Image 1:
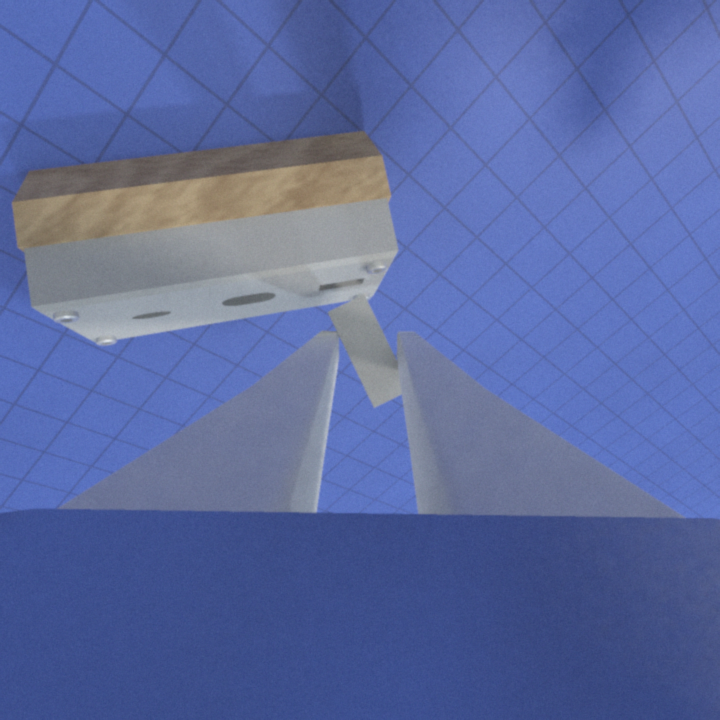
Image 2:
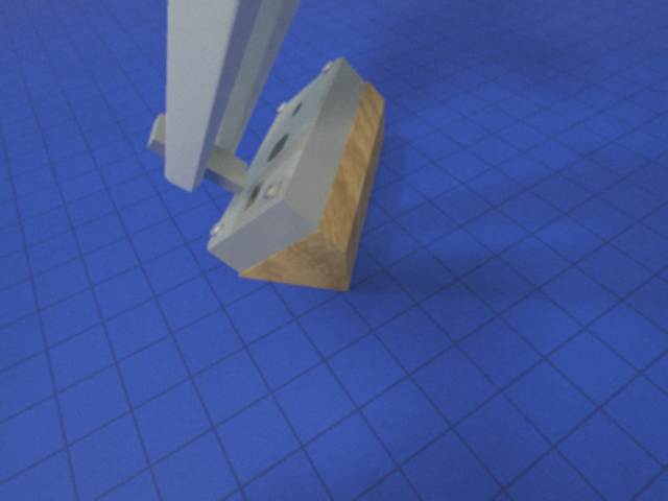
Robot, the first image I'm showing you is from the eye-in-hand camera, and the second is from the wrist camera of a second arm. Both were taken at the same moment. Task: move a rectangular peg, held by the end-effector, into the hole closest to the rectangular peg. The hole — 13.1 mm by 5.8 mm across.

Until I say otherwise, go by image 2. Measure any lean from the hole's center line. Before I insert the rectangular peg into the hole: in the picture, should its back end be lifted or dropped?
Lifted
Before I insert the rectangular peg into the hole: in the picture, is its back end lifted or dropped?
Dropped
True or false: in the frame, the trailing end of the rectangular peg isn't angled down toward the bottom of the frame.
False
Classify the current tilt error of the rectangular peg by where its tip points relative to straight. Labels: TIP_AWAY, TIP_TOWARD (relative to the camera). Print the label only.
TIP_AWAY
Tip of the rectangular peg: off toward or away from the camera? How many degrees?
Away, 10°
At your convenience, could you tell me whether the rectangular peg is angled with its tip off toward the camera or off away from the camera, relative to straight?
Away
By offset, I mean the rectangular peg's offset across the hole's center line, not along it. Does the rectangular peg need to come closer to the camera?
No.
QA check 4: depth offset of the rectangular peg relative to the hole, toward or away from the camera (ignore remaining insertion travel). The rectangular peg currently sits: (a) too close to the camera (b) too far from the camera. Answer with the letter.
a
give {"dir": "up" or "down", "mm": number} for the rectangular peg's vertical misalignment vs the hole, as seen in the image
{"dir": "up", "mm": 1.3}
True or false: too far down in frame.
False
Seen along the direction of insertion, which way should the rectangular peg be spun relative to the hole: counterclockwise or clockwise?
It should be spun clockwise.
